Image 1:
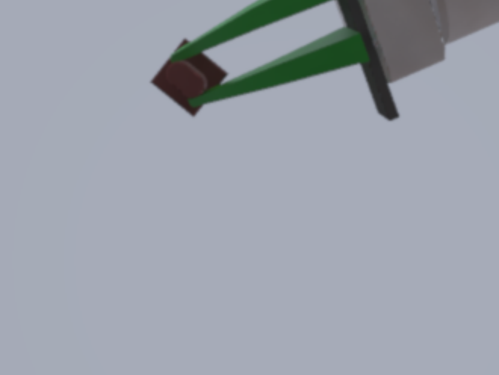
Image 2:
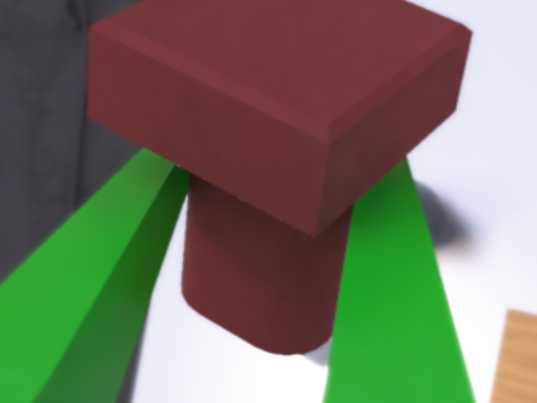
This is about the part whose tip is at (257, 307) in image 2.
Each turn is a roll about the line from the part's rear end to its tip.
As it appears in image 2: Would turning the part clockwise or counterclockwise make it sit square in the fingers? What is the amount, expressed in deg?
counterclockwise, 29 degrees
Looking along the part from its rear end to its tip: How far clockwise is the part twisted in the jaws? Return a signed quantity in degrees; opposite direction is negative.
+29
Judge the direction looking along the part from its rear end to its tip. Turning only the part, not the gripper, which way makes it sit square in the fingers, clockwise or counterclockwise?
counterclockwise
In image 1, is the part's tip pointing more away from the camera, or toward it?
toward
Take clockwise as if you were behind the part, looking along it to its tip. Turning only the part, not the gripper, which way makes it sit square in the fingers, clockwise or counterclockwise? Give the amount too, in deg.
counterclockwise, 29 degrees
